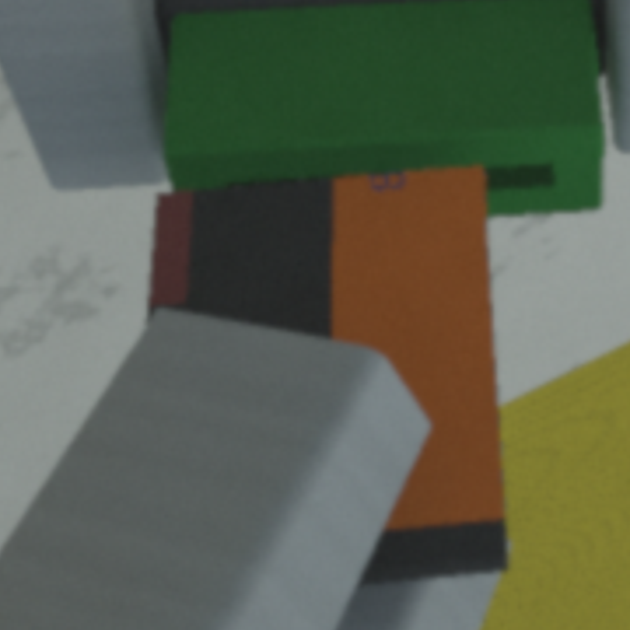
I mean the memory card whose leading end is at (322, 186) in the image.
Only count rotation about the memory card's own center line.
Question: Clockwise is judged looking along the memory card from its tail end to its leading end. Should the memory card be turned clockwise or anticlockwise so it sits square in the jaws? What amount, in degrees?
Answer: anticlockwise, 15 degrees
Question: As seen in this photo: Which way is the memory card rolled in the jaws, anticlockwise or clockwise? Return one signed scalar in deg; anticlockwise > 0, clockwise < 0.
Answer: -15
